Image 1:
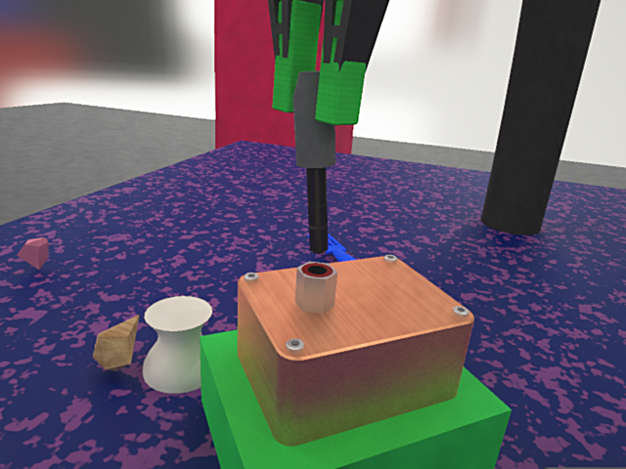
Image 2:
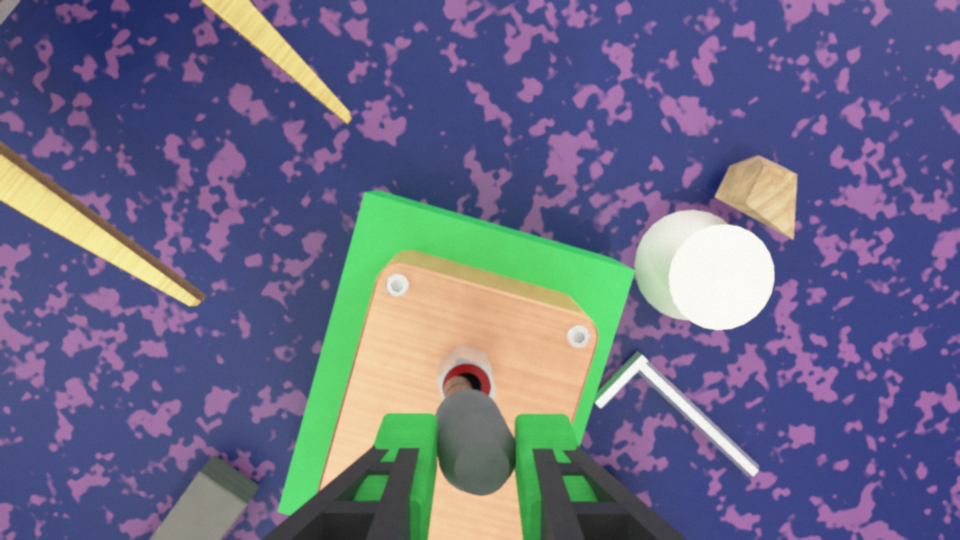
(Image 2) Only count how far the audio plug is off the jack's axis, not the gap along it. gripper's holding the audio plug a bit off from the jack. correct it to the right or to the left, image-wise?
to the right

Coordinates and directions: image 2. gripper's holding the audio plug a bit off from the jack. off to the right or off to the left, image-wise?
to the left

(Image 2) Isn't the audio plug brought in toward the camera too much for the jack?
Yes

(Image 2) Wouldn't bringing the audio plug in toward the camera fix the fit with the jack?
No

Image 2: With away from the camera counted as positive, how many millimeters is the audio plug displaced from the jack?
-1.8 mm

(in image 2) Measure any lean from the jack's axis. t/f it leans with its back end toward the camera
true

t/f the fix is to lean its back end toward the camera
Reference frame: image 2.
false

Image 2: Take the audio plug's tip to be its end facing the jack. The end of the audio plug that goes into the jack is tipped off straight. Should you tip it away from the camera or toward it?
toward

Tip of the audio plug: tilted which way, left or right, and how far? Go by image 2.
4° to the left

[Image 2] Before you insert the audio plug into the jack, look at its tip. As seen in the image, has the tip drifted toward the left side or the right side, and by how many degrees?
The left side, 4 degrees
